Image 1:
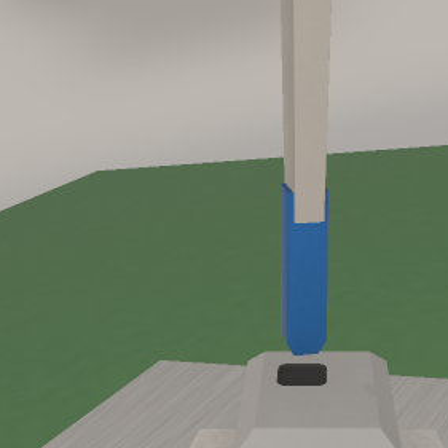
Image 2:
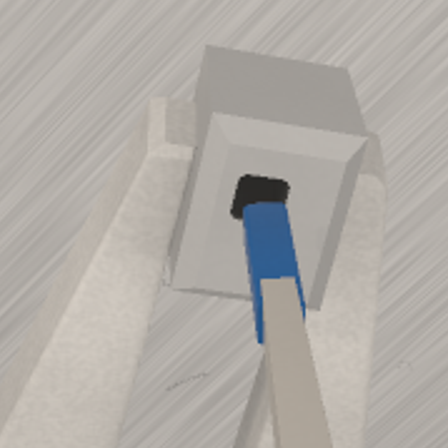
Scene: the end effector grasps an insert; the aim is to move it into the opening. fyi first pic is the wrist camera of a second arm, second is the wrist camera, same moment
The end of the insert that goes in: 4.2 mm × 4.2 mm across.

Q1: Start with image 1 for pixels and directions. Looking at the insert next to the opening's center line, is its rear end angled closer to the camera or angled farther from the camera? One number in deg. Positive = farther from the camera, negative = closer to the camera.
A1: 0

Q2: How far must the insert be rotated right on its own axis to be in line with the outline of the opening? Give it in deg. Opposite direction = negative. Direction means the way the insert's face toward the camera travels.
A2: -14

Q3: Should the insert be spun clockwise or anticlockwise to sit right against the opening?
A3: clockwise

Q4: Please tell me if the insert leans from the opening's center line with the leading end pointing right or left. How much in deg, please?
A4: 0 deg
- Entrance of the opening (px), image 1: (302, 374)
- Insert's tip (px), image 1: (303, 349)
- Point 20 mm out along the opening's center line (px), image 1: (301, 191)
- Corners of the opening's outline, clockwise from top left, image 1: (280, 364), (324, 364), (325, 384), (278, 384)
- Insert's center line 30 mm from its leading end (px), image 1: (304, 65)
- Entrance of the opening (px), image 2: (260, 199)
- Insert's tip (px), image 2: (263, 215)
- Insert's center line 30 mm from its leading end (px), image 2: (296, 418)
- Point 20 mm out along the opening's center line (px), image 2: (277, 319)
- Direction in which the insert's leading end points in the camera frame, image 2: [-0.11, -0.38, 0.92]
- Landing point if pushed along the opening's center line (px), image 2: (261, 200)
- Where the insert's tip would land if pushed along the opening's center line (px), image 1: (303, 374)

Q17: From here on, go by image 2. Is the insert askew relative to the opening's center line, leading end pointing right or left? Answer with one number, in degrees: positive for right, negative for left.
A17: 0
